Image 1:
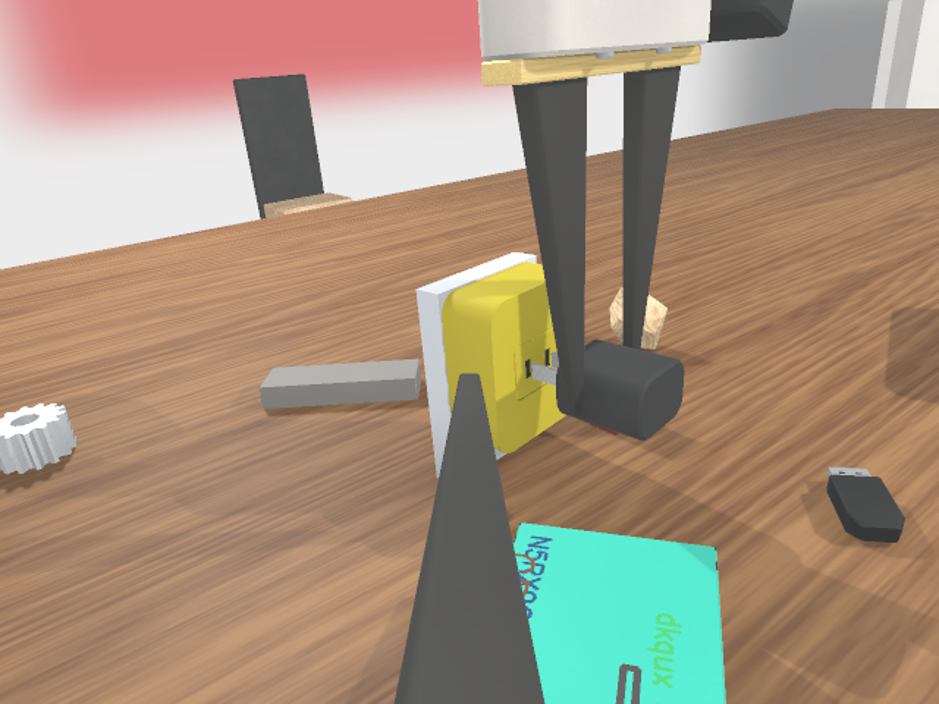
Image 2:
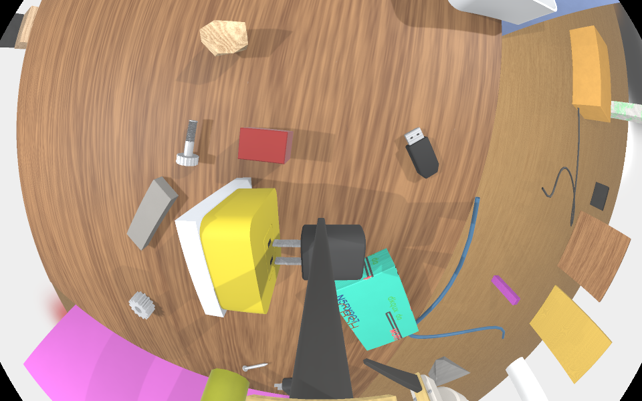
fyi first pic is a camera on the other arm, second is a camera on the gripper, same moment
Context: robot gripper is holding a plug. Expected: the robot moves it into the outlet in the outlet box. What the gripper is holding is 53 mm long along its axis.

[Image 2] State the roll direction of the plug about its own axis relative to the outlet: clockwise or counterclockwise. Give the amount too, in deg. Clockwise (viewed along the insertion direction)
0°
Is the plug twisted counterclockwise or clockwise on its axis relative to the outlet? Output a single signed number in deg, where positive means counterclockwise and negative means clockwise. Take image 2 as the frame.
0
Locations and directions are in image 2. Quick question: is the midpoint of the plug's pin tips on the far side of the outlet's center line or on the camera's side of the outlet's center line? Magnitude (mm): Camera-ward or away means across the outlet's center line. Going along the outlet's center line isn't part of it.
0 mm
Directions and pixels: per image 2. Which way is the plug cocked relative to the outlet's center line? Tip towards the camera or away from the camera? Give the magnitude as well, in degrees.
0°
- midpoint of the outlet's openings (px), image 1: [537, 363]
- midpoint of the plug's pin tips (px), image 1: [542, 364]
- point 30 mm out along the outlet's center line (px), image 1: [601, 381]
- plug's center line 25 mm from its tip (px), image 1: [595, 380]
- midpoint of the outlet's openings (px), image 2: [270, 251]
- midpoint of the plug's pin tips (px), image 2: [274, 251]
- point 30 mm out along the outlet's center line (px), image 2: [319, 252]
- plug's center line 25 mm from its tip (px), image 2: [315, 252]
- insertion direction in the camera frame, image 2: [-1.00, 0.00, 0.00]
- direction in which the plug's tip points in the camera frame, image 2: [-1.00, 0.00, 0.00]
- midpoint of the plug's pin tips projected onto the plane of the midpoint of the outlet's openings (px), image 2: [270, 251]
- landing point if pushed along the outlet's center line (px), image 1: [537, 363]
